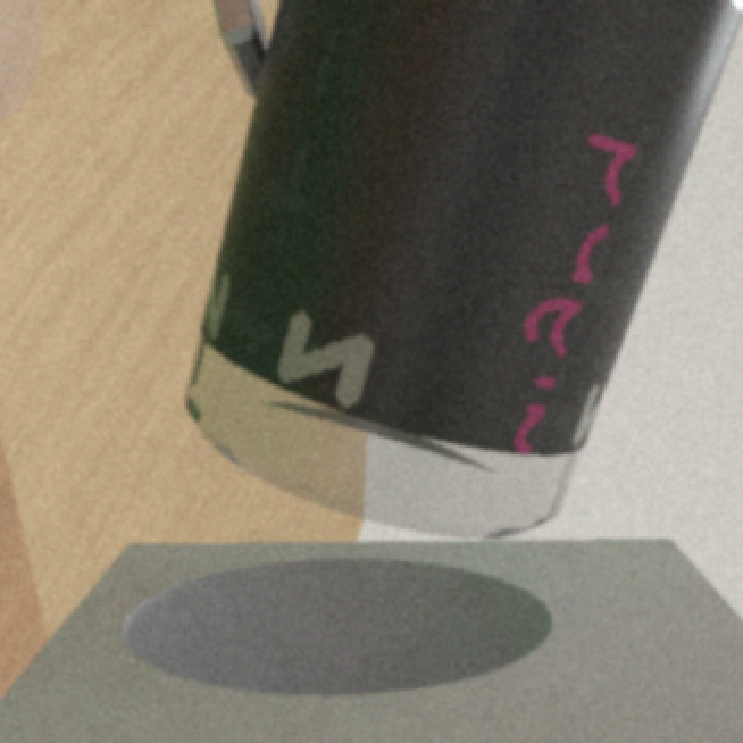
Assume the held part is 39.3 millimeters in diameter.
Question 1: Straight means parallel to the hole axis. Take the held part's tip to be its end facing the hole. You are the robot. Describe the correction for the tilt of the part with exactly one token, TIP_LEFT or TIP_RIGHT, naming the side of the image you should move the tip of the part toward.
TIP_RIGHT
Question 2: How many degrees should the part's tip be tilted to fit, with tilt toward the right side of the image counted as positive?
17.0°
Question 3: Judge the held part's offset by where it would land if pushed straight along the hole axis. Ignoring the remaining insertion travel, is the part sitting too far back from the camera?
Yes.
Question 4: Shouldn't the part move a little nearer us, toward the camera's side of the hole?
Yes
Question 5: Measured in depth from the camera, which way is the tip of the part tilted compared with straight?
Away from the camera
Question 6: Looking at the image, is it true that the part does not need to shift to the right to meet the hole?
Yes
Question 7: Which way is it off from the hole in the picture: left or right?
Right
